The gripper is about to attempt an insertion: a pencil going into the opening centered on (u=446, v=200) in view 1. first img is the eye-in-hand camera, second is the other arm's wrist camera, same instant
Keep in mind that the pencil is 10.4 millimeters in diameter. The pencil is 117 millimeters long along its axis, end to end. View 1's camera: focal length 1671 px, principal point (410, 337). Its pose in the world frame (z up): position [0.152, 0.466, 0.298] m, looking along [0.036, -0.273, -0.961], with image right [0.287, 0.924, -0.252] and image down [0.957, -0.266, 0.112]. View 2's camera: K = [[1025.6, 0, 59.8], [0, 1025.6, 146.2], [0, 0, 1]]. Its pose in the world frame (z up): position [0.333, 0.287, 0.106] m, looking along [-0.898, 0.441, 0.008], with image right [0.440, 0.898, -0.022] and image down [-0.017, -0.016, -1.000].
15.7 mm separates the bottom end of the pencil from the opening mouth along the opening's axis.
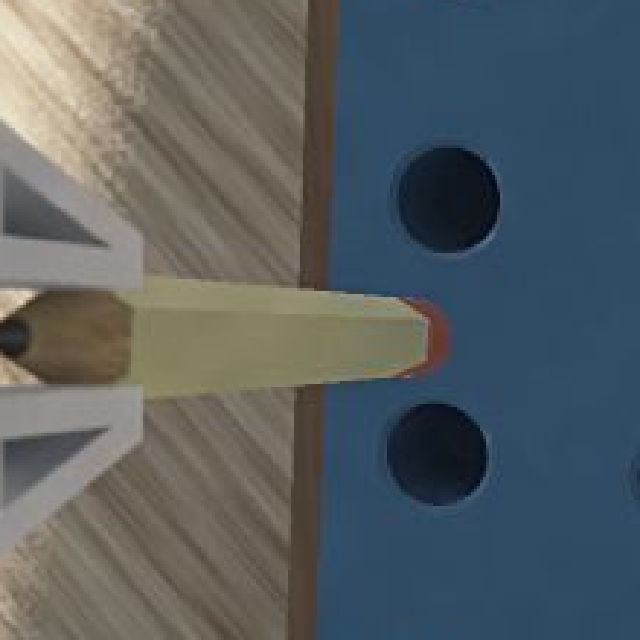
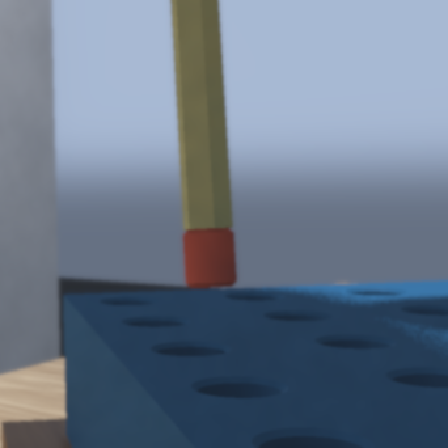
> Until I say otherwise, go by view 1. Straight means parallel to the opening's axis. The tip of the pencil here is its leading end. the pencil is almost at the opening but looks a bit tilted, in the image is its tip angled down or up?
its tip is angled down.
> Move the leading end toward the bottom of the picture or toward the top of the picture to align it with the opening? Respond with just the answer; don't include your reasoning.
Up
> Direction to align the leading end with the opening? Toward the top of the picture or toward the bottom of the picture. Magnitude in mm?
Up, 18.1 mm
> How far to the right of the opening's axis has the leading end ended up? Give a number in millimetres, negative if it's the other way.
-0.5
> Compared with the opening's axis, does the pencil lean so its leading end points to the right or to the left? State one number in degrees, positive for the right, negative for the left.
0.2
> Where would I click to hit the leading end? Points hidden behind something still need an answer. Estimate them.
(416, 337)
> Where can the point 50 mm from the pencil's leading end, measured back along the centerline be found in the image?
(299, 337)
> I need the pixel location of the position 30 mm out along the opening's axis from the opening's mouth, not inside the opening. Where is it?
(392, 208)
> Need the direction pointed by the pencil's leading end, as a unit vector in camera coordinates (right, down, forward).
[0.25, 0.00, 0.97]
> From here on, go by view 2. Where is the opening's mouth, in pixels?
(190, 348)
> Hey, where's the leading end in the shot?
(211, 287)
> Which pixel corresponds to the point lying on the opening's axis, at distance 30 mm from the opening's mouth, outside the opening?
(187, 211)
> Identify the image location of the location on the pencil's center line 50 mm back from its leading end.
(197, 43)
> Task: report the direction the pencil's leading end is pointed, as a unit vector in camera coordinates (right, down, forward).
[0.04, 0.99, -0.12]
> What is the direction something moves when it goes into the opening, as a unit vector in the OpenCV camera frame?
[0.02, 1.00, -0.01]
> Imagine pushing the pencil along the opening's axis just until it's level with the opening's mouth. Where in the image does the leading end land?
(213, 365)
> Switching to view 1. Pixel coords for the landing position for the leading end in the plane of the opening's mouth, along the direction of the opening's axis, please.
(443, 325)
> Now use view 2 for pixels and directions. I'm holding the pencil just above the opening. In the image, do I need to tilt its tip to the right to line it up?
No
